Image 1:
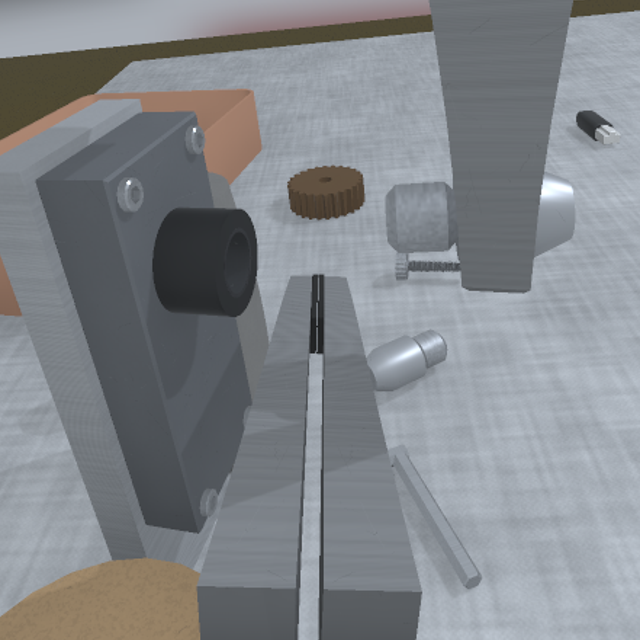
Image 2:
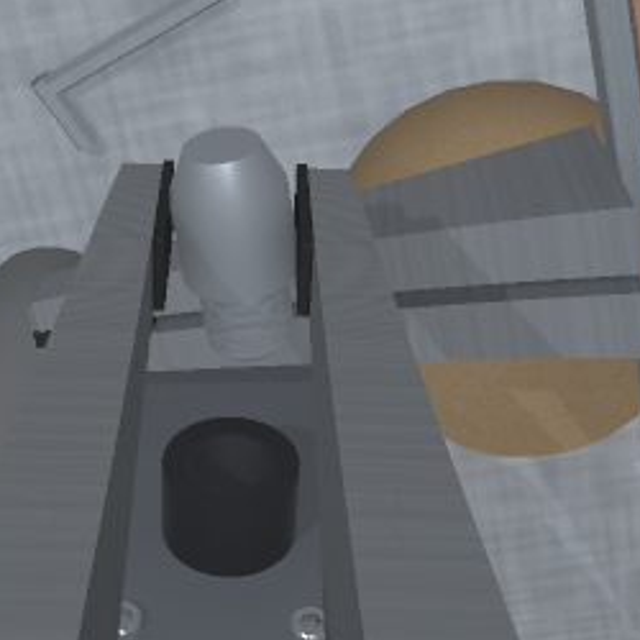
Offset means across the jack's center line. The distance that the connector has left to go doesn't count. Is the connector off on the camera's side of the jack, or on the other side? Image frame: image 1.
the camera's side
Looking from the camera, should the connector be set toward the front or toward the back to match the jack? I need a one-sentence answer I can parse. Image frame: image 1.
It should be set toward the back.
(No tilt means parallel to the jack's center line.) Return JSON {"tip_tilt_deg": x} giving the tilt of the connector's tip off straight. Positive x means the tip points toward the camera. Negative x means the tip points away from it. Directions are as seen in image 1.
{"tip_tilt_deg": 8}
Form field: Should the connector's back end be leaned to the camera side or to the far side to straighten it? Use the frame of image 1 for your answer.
The back end should be leaned 8° to the camera side.
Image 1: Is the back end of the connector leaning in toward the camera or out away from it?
away
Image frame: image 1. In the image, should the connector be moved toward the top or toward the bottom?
Bottom
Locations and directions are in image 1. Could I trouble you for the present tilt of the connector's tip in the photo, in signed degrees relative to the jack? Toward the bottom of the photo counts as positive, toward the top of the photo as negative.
+5°
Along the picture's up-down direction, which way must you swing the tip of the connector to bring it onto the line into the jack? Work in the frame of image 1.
Upward
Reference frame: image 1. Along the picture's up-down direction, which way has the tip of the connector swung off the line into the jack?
Downward
